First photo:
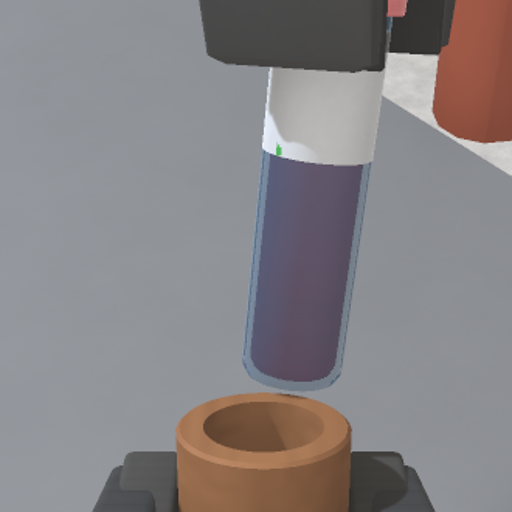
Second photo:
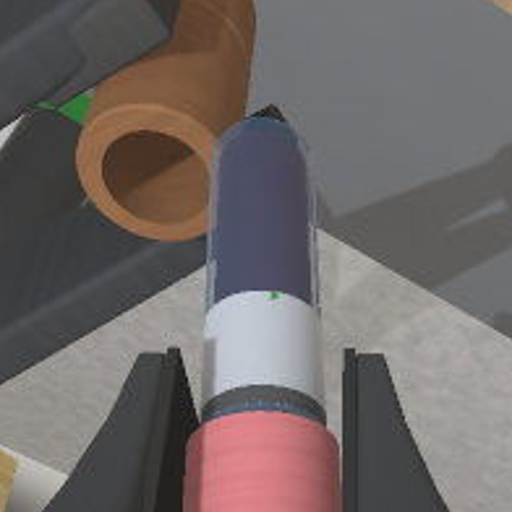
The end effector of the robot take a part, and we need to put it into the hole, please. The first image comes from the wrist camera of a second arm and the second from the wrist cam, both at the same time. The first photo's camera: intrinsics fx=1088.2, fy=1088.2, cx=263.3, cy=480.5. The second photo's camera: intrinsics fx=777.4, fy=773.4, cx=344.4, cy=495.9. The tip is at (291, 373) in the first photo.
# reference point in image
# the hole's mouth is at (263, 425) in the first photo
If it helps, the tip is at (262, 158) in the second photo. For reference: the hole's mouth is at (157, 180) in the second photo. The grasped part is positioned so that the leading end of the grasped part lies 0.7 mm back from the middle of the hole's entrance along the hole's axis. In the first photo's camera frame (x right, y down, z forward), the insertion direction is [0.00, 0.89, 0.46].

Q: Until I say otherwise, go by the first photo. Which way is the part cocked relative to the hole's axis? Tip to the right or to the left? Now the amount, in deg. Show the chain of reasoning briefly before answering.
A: Tip at (291, 373)
30 mm back along its center line: (325, 88)
If it were straight, that would be at (294, 86)
The difference has a component of 30.8 px to the right
At about 10.25 px/mm, that's 30.8 / 10.25 = 3.0 mm
Its tail end leans asin(3.0 / 30) = 6° that way, so its tip points to the left
So: left, 6°
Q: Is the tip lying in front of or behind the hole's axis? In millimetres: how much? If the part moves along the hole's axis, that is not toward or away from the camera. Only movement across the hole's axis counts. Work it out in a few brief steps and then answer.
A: The first photo: tip at (291, 373), hole at (263, 425)
The second photo: tip at (262, 158), hole at (157, 180)
Let g be the gap along the axis, d the offset away from the first photo's camera, and s the offset to the right in the first photo
s ≈ 2.8 mm
In the first photo it looks 5.7 mm out along the axis: 0.91 g + 0.42 d - 0.01 s = 5.7
In the second photo it looks -5.5 mm out along the axis: 0.61 g - 0.59 d + 0.52 s = -5.5
Solving: g = 0.6 mm, d = 12.4 mm
So: behind, 12.4 mm
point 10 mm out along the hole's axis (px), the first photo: (263, 331)
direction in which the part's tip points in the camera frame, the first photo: [-0.10, 0.88, 0.46]
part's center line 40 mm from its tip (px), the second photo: (263, 480)
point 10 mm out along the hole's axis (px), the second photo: (144, 239)
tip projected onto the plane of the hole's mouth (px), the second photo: (263, 154)
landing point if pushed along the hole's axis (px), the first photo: (290, 379)
